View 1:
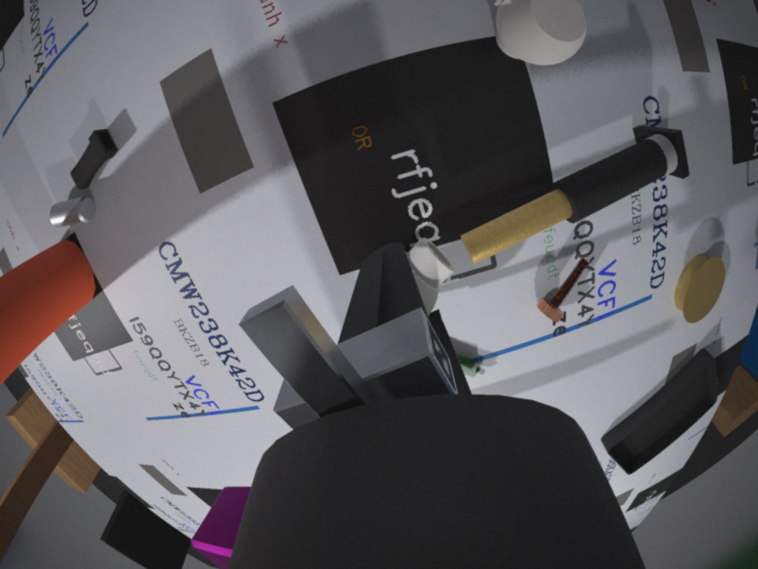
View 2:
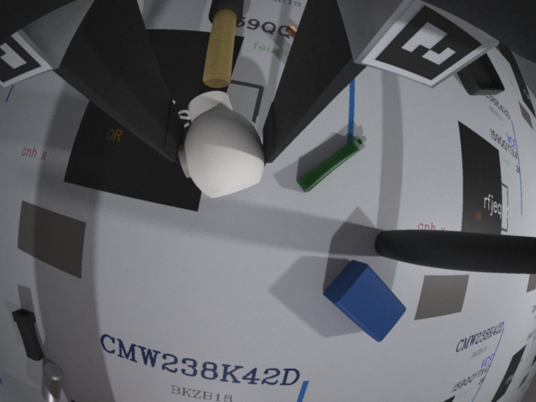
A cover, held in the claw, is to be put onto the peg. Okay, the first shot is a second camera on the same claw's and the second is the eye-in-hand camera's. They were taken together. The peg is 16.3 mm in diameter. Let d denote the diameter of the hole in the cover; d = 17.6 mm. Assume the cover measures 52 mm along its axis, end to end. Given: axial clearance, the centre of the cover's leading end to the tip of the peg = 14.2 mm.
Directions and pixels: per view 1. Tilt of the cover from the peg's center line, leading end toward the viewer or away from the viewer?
toward
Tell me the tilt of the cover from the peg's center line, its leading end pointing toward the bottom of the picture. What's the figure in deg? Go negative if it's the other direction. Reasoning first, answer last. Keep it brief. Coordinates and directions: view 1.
Leading end at [439, 254]
10 mm back along its center line: [425, 267]
If it were straight, that would be at [422, 262]
The difference has a component of 5.6 px toward the bottom of the picture
At about 1.91 px/mm, that's 5.6 / 1.91 = 2.9 mm
Its rear end leans asin(2.9 / 10) = 17° that way, so its leading end points toward the top of the picture
Answer: -17
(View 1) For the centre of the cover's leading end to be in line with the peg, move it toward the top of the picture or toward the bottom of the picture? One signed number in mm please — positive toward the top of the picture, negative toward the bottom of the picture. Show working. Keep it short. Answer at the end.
Leading end at [439, 254], peg at [467, 249]
Gap along the axis ≈ 14.2 mm
Pushed straight on, it lands at [463, 242]
Its miss has a component of 8.4 px toward the top of the picture
Scale that way ≈ 1.94 px/mm
Offset = 8.4 / 1.94 = 4.3 mm
Answer: -4.3
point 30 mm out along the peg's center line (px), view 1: [415, 274]
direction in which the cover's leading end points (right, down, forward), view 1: [0.67, -0.66, -0.34]
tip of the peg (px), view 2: [216, 80]
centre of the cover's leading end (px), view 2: [208, 102]
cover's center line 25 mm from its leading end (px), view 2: [219, 141]
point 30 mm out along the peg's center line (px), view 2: [212, 126]
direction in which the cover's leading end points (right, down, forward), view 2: [-0.33, -0.94, 0.03]
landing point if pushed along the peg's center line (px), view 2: [210, 82]
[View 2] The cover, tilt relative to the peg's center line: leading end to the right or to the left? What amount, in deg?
left, 19°
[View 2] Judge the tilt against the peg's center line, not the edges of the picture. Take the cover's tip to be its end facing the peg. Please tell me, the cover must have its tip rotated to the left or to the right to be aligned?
To the right.
